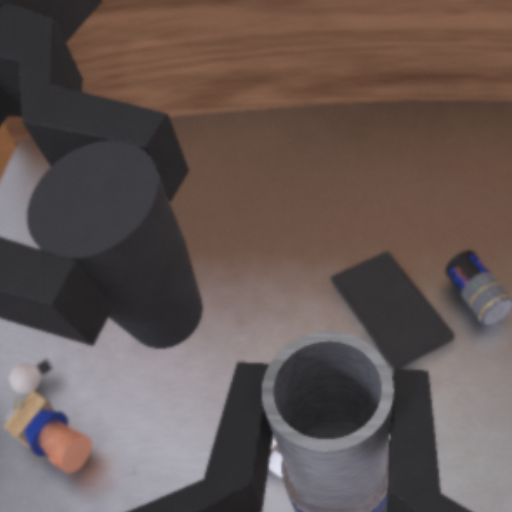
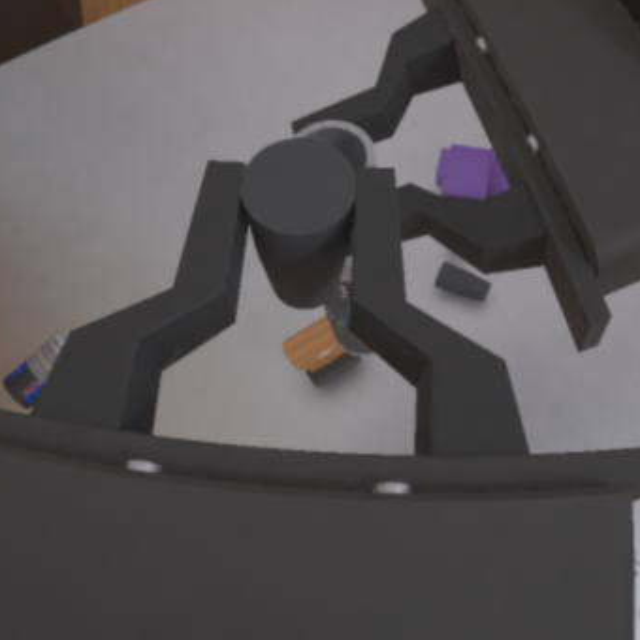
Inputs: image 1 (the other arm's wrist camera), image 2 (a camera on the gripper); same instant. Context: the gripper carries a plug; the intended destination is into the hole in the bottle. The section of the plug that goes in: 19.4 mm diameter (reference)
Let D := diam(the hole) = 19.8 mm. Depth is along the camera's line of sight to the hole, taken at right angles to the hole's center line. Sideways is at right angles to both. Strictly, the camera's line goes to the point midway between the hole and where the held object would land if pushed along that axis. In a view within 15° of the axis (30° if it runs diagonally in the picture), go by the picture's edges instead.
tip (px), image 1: (164, 312)
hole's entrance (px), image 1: (327, 388)
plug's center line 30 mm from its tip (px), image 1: (110, 229)
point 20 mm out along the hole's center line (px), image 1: (320, 332)
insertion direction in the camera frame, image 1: [0.03, 0.51, 0.86]
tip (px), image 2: (305, 278)
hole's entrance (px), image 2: (328, 158)
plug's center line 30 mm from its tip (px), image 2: (300, 210)
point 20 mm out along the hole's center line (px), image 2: (318, 110)
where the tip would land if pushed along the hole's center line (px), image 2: (307, 285)
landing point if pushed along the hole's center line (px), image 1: (169, 322)
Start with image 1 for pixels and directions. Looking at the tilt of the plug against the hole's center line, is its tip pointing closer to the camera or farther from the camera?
farther
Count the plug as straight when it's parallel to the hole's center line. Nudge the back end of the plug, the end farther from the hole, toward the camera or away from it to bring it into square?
Away from it
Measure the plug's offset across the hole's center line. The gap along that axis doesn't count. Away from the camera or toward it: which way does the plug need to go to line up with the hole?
toward
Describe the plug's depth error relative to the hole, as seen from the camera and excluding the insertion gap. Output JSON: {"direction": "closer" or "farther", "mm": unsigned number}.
{"direction": "farther", "mm": 25.3}
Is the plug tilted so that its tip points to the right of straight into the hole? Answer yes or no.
yes
